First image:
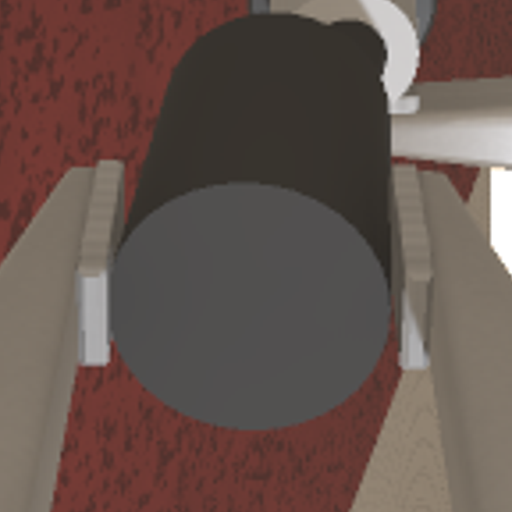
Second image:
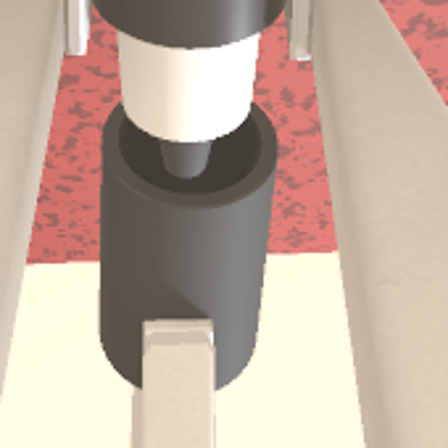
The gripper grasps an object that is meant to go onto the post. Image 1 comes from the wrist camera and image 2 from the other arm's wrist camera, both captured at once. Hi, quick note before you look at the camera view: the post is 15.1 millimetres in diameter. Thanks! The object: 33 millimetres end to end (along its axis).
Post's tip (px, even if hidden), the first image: x=352, y=95
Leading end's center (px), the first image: x=276, y=116
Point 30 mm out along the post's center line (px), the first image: x=369, y=267
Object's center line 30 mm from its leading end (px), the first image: x=251, y=286
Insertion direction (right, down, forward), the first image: [-0.02, -0.40, 0.92]
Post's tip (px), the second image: x=185, y=163
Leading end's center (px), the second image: x=190, y=139
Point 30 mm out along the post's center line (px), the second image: x=181, y=353
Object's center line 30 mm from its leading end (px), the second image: x=179, y=309
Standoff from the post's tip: 2.7 mm
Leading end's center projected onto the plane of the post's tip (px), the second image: x=190, y=120
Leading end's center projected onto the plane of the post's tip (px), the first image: x=276, y=103

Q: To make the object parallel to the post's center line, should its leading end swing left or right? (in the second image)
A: Left

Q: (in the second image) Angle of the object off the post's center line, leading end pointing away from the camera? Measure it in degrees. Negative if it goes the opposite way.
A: -4

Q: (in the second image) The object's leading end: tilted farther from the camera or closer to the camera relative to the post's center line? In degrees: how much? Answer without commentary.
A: Closer, 4°

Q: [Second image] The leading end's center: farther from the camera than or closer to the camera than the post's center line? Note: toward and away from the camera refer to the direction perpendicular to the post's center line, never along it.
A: Farther

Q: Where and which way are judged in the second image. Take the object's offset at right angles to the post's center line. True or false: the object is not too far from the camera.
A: False
